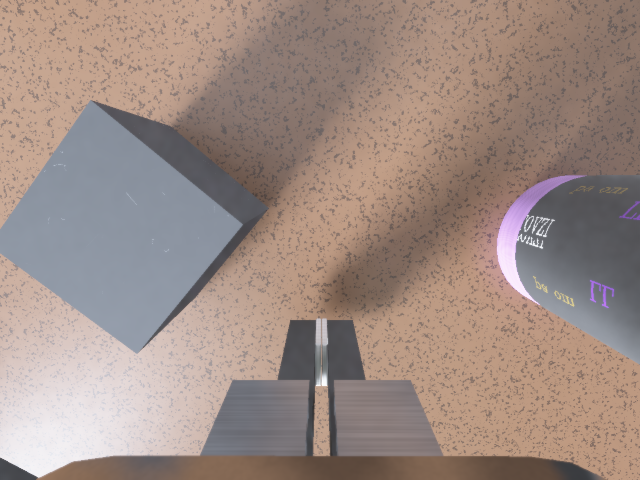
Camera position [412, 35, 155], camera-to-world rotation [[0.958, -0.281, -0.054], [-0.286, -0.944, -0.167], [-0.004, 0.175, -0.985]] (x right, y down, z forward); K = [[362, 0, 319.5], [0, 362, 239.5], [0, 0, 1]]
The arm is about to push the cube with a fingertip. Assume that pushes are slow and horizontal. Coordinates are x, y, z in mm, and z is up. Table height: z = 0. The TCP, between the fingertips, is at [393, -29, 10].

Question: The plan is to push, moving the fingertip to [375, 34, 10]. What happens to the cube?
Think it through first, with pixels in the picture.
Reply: The push goes from [321, 336] to [235, 206].
In the picture, it goes mostly up.
The center of mass is at [156, 223]. Projected to the push's height, it's at [174, 217].
The push's line passes right of the center of mass.
Pushing up, right of the center of mass, turns it counterclockwise.
Answer: It slides, and turns counterclockwise by about 35° (seen from above).
